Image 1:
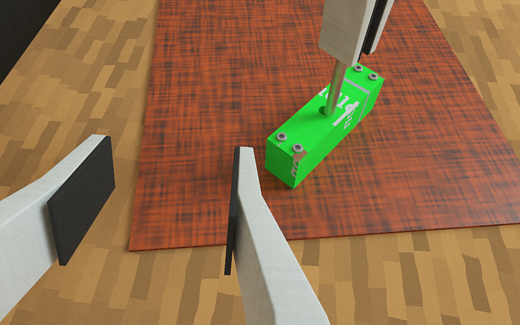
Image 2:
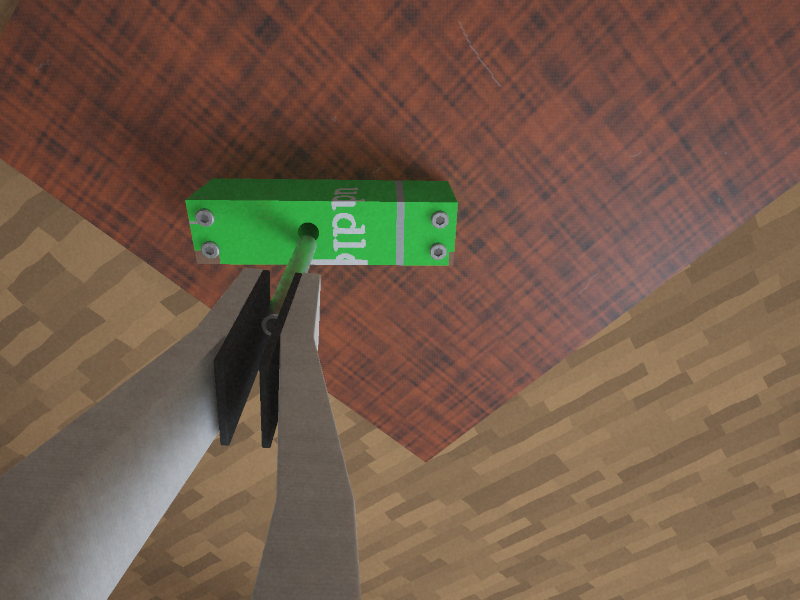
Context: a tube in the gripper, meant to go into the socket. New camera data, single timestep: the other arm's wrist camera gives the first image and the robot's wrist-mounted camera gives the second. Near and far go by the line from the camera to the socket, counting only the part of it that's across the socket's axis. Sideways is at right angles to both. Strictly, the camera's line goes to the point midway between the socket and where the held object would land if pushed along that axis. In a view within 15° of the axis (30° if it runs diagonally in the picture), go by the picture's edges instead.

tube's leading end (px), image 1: (329, 112)
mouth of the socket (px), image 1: (324, 110)
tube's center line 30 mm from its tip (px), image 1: (340, 69)
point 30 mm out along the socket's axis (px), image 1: (334, 68)
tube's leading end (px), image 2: (307, 244)
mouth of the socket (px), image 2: (308, 232)
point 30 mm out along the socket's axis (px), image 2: (293, 270)
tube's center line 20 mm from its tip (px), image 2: (297, 268)
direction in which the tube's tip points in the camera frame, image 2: [-0.03, -0.45, 0.89]
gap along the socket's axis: 1.4 mm
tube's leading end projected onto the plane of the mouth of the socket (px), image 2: (307, 242)
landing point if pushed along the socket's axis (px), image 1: (328, 113)
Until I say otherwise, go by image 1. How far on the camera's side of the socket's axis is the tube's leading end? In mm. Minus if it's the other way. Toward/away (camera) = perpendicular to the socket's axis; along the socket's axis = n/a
1.9
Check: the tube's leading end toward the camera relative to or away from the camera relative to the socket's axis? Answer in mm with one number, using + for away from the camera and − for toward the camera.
-1.9
